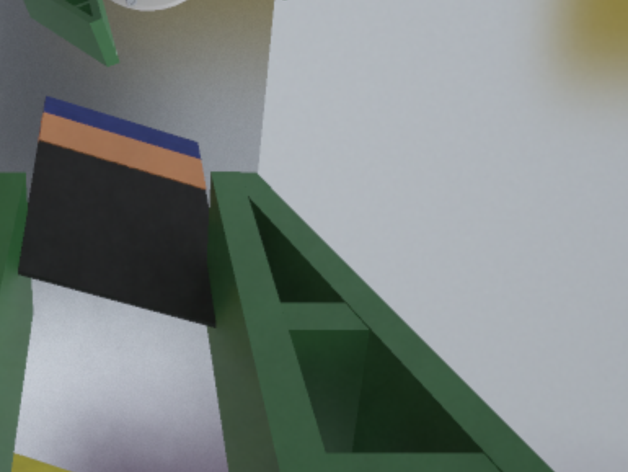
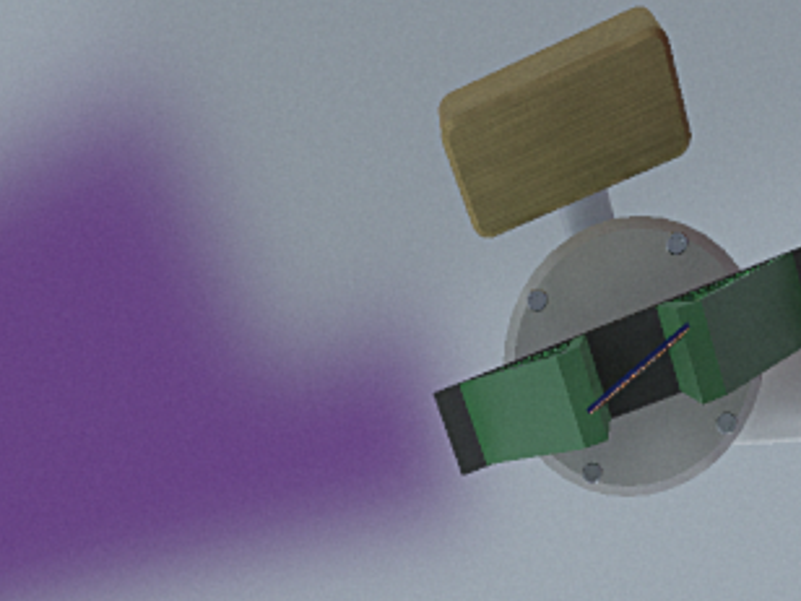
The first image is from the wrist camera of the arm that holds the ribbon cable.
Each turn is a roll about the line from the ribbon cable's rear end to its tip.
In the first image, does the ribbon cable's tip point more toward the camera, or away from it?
away
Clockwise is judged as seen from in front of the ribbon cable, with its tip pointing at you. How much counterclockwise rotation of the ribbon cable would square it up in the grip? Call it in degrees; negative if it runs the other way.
-20
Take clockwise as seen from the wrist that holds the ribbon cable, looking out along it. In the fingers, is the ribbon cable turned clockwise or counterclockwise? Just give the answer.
clockwise
